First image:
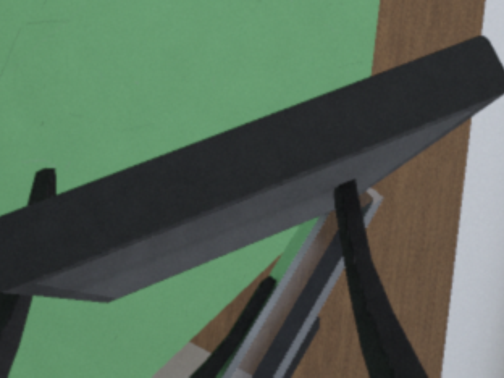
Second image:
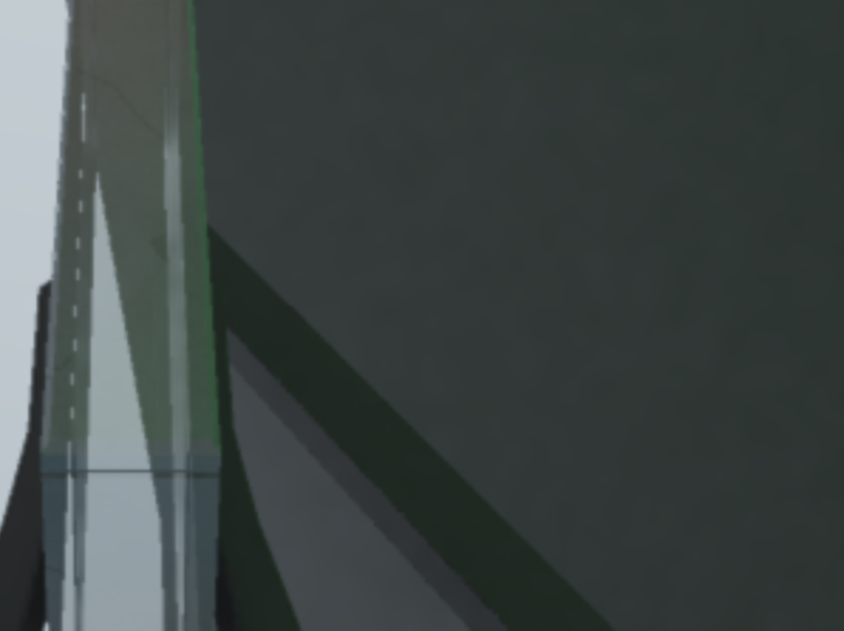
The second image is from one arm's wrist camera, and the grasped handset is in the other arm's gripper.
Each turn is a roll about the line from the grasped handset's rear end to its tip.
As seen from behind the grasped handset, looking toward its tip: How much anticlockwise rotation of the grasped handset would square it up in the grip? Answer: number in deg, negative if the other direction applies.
-20.5
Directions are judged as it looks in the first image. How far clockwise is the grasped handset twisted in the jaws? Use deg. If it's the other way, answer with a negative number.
-20.5
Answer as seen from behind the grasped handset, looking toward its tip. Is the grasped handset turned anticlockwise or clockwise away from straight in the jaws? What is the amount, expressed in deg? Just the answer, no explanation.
20.5° anticlockwise
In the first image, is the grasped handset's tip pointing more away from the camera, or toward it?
away
